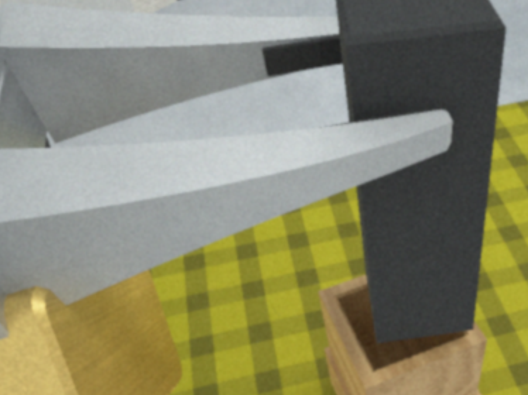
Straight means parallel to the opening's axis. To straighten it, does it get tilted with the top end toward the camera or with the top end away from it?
Top toward
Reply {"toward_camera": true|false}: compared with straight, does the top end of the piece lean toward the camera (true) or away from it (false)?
{"toward_camera": false}
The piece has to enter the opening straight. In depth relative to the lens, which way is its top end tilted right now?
Away from the lens
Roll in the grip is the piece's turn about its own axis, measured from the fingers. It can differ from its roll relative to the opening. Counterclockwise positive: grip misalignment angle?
-6°
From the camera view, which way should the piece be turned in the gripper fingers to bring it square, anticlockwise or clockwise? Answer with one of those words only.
anticlockwise
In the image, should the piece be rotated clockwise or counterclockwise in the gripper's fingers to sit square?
counterclockwise
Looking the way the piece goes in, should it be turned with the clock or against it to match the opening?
Against it
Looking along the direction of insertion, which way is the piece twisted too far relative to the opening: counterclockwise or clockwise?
clockwise
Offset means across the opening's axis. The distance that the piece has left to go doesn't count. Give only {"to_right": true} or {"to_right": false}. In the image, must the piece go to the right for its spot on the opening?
{"to_right": false}
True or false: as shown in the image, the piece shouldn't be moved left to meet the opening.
False
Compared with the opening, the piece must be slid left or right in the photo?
Left
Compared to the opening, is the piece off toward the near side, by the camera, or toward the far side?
Toward the far side, 3 mm.
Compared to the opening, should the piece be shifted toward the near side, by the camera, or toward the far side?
Toward the near side, 3 mm.
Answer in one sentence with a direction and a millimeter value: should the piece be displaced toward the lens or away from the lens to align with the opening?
It should be displaced 3 mm toward the lens.
